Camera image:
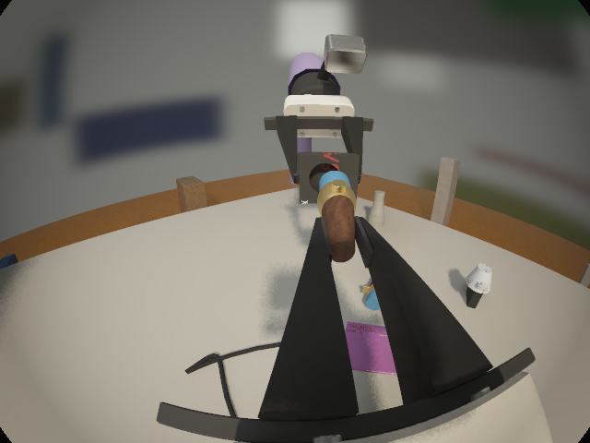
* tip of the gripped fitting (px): (334, 183)
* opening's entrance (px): (324, 178)
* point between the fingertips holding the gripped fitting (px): (338, 223)
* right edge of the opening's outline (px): (340, 179)
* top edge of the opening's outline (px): (325, 163)
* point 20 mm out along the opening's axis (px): (327, 186)
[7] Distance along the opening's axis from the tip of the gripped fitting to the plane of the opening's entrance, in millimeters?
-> Can't tell exactly from nearly end-on: about 2 to 17 mm. A side view would settle it.
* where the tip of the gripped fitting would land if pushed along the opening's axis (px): (332, 178)
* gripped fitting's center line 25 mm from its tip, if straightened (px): (339, 194)
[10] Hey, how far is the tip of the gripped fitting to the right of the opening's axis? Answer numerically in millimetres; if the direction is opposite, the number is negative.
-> 4.7
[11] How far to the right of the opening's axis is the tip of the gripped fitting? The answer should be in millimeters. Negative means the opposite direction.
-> 4.7
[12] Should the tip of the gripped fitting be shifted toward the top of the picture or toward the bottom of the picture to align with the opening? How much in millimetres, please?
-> down, 0.2 mm
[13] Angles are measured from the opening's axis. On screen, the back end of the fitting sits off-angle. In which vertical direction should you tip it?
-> Up
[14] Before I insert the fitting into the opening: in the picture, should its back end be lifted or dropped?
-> Lifted
